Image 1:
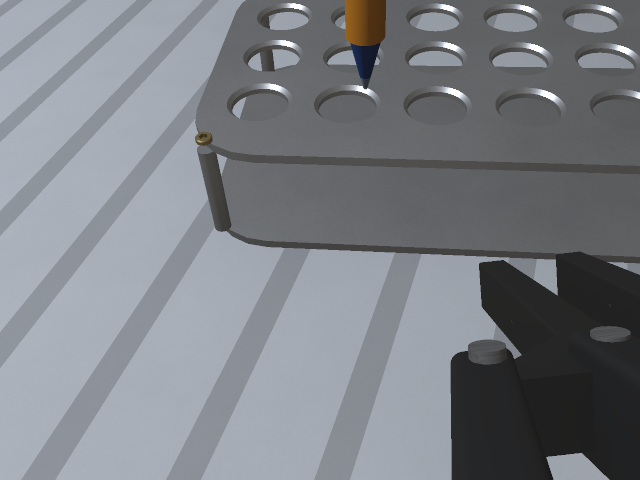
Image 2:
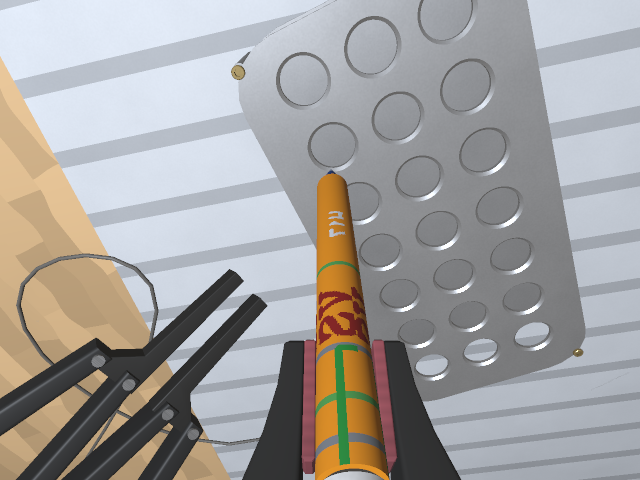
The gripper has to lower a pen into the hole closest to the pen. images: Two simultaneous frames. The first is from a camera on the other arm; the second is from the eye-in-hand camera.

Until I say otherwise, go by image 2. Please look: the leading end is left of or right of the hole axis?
Left
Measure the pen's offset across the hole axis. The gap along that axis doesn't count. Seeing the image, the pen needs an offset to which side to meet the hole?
The right
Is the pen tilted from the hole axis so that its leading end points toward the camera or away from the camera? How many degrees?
0°
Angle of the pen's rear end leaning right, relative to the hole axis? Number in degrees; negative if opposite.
0
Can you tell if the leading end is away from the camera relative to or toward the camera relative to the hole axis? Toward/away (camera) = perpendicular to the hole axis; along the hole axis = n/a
Away
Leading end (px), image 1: [365, 88]
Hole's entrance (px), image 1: [347, 103]
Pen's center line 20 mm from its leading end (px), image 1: [365, 19]
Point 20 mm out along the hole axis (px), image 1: [345, 38]
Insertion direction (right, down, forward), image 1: [0.05, 0.69, 0.72]
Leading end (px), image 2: [331, 170]
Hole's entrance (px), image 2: [333, 147]
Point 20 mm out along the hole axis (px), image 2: [334, 167]
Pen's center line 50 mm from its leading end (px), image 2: [335, 240]
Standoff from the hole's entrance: 7.2 mm
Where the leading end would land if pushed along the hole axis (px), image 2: [330, 163]
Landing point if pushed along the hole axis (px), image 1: [365, 110]
